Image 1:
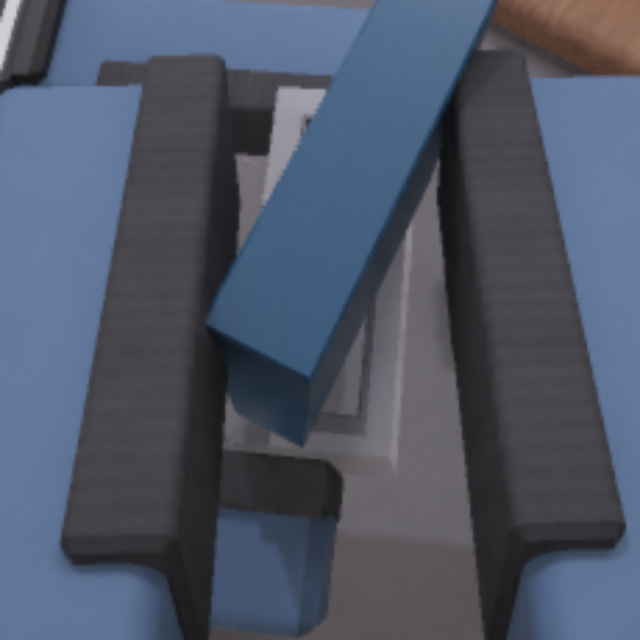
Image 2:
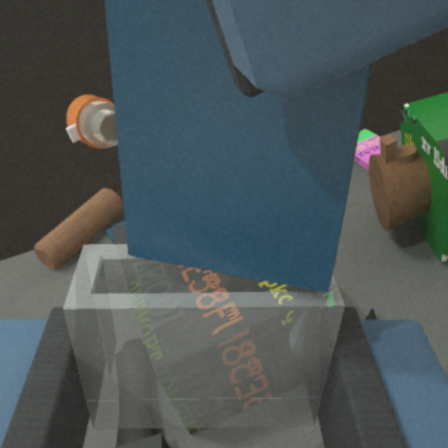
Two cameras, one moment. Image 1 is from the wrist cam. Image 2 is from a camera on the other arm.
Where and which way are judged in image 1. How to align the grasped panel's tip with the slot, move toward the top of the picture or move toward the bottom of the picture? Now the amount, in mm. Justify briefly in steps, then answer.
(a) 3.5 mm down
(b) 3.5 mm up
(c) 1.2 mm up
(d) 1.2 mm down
Tip at (337,292), slot at (329,256)
Gap along the axis ≈ 0.8 mm
Pushed straight in, it lands at (338,294)
Its miss has a component of 38.0 px toward the bottom of the picture
Scale that way ≈ 10.95 px/mm
Offset = 38.0 / 10.95 = 3.5 mm
Answer: b

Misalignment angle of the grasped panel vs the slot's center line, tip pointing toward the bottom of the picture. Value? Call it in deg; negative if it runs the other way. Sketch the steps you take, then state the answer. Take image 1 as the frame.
Tip at (337,292)
30 mm back along its center line: (355,191)
If it were straight, that would be at (306,183)
The difference has a component of 8.3 px toward the bottom of the picture
At about 14.9 px/mm, that's 8.3 / 14.9 = 0.6 mm
Its tail end leans asin(0.6 / 30) = 1° that way, so its tip points toward the top of the picture
Answer: -1

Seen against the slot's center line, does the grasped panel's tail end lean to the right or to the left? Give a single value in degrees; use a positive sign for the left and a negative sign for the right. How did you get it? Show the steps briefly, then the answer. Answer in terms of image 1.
Tip at (337,292)
30 mm back along its center line: (355,191)
If it were straight, that would be at (306,183)
The difference has a component of 49.0 px to the right
At about 15.51 px/mm, that's 49.0 / 15.51 = 3.2 mm
Its tail end leans asin(3.2 / 30) = 6° that way, so its tip points to the left
Answer: -6

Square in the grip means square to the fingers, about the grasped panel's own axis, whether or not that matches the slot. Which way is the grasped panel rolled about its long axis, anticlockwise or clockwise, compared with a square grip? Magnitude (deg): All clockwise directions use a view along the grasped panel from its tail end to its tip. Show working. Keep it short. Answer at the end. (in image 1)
Across its tip, its midline runs from (305,276) to (370,308)
Square in the fingers, that would run from (301,293) to (373,292)
So it's rolled about 27° clockwise
Answer: Clockwise, 27 degrees

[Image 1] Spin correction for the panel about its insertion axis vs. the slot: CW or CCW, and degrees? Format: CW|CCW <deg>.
CCW 21

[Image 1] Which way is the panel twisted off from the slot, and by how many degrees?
Clockwise, 21°
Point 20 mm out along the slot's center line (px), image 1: (310,186)
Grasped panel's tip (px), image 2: (229,262)
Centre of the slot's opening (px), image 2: (203,272)
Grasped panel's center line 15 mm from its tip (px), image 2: (234,145)
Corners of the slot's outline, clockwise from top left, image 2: (102,257), (302,254), (313,289), (93,292)
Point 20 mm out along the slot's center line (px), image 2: (203,114)
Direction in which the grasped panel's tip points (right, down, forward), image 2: [-0.01, 0.84, 0.55]
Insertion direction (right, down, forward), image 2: [0.00, 0.77, 0.64]
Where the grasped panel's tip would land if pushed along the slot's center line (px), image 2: (229,267)
